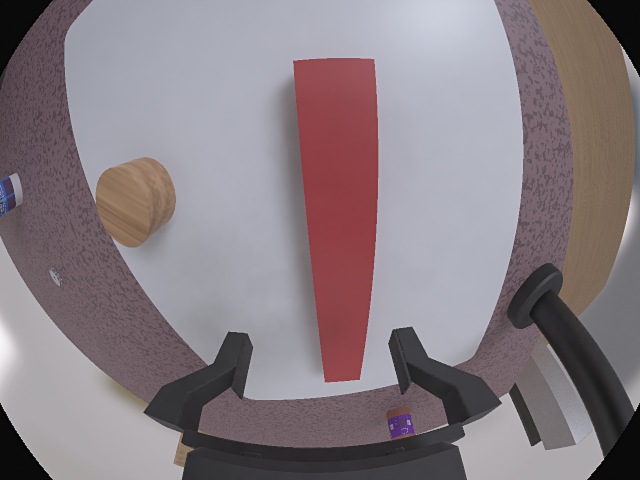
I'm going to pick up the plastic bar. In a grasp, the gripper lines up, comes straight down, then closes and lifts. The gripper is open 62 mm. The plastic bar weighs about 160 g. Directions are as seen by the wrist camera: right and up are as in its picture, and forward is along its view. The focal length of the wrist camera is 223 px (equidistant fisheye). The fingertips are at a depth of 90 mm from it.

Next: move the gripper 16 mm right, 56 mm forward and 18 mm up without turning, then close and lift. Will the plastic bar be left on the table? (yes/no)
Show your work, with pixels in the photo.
Open fingertips: (297, 280) and (388, 276)
Their height above the table: 7 mm
Way in: clear.
The fingers overlap it by 12 mm from their tips.
Width at the pads: 36 mm
Once gripped, the pads press on it head-on.
Weight: about 160 g
Center of mass: (342, 283), 1 mm horizontally from the middle of where it's gripped
The pads can hold that.
Answer: no

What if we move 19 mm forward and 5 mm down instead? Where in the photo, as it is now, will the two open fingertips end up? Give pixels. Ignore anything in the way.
(261, 334) and (378, 331)

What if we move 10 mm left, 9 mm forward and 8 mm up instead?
(236, 315) and (366, 314)

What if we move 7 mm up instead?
(249, 326) and (391, 322)

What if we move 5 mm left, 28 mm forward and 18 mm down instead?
(258, 346) and (365, 345)
